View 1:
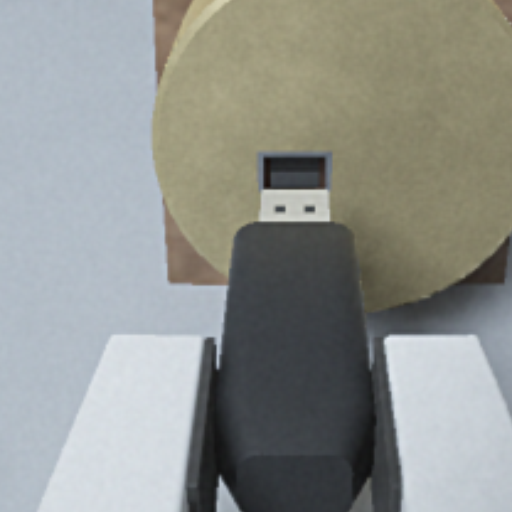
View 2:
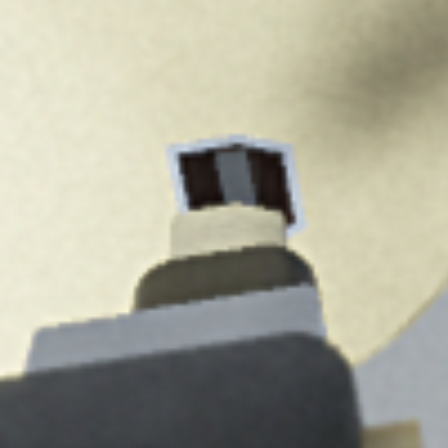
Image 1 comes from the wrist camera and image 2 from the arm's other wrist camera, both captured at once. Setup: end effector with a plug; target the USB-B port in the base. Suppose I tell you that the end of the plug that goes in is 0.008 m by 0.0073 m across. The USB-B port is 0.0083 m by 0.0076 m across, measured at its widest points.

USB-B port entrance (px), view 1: (294, 182)
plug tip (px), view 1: (294, 215)
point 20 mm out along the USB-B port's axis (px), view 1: (294, 257)
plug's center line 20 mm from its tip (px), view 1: (294, 301)
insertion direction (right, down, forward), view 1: [-0.01, -0.42, 0.91]
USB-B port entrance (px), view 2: (238, 196)
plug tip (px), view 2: (236, 256)
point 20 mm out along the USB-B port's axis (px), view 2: (237, 332)
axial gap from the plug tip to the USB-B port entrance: 0.96 cm
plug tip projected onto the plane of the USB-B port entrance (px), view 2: (236, 196)
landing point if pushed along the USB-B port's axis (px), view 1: (294, 181)

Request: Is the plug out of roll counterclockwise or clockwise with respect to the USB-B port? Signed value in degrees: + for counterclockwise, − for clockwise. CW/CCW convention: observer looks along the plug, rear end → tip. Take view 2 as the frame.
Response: 0

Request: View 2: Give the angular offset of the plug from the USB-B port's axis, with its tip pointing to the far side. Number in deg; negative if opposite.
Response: 0

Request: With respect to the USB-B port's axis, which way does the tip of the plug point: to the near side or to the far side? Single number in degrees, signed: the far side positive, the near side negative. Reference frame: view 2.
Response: 0

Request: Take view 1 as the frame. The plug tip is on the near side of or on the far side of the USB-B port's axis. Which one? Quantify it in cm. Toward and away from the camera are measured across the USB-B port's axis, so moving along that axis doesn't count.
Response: 0.01 cm to the near side
